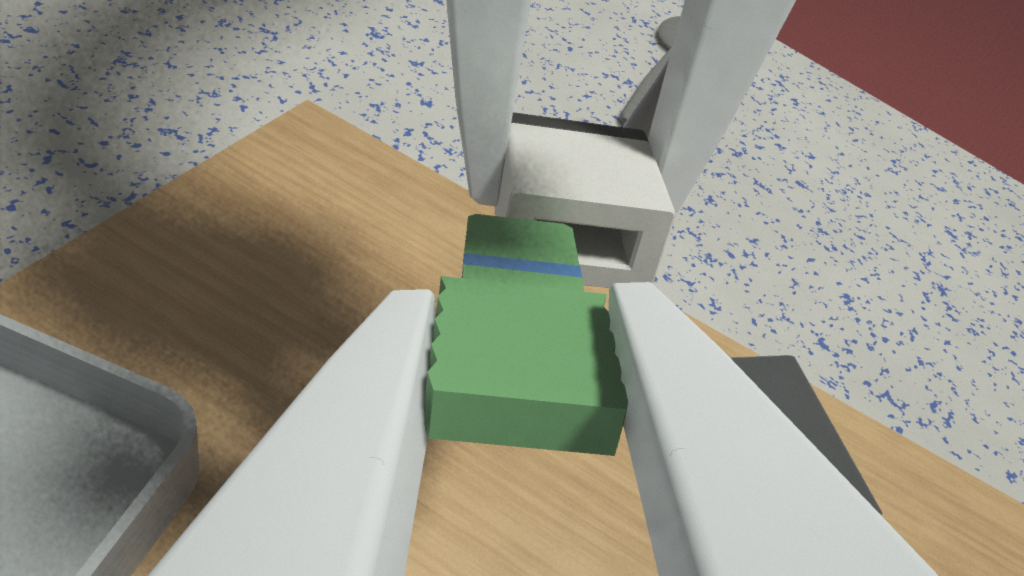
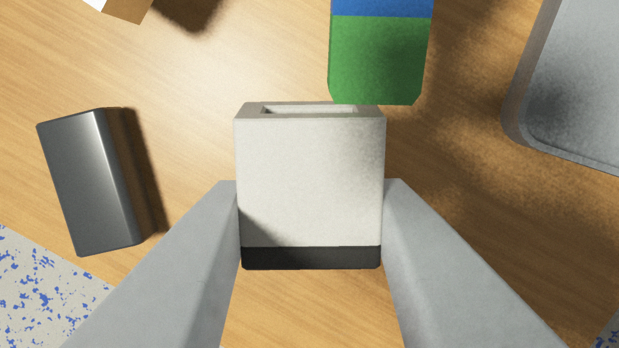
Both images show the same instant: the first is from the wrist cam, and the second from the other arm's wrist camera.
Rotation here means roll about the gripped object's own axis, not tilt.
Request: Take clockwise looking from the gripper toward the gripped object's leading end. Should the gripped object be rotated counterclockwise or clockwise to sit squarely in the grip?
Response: counterclockwise
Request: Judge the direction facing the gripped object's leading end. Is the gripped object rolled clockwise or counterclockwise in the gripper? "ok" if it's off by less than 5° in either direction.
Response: counterclockwise
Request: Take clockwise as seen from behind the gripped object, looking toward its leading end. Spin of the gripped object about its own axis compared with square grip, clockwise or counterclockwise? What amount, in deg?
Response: clockwise, 9°
